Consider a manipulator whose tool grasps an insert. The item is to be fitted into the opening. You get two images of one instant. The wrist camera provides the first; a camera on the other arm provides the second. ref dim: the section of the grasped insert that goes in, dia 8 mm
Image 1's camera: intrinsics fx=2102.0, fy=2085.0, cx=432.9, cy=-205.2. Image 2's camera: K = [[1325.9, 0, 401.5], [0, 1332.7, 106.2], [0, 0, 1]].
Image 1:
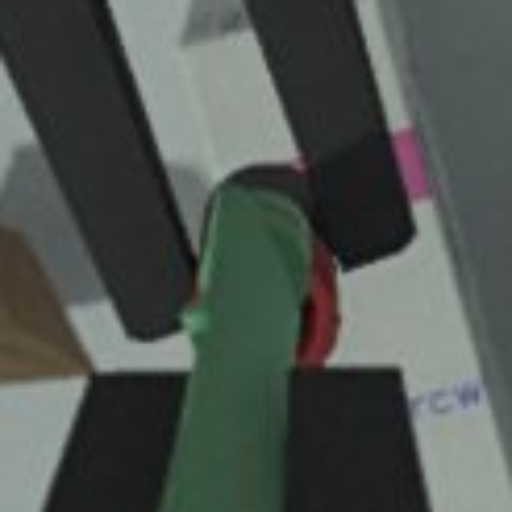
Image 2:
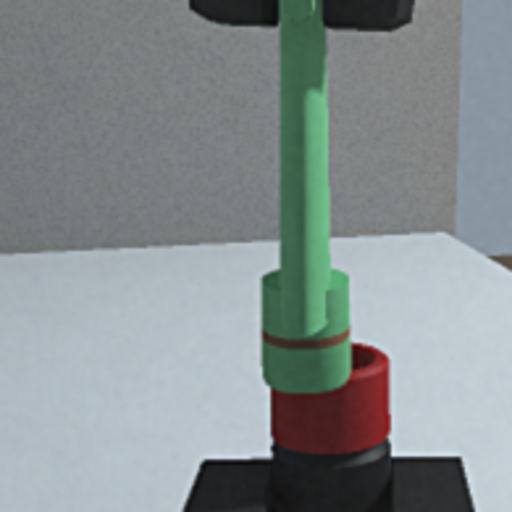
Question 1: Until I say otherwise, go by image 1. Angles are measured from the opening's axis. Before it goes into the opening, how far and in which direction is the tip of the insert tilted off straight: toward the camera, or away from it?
2° away from the camera
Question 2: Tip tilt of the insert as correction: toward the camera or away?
As correction, the tip should be tilted 2° toward the camera.
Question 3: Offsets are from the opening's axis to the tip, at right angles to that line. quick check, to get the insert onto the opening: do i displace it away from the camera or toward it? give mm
away from the camera, 7 mm
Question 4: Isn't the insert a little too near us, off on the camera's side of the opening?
Yes
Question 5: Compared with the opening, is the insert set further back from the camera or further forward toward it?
Further forward
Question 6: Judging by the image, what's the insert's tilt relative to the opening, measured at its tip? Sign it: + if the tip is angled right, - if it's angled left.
2°
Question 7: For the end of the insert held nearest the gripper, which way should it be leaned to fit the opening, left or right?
right
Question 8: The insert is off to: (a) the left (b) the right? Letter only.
a
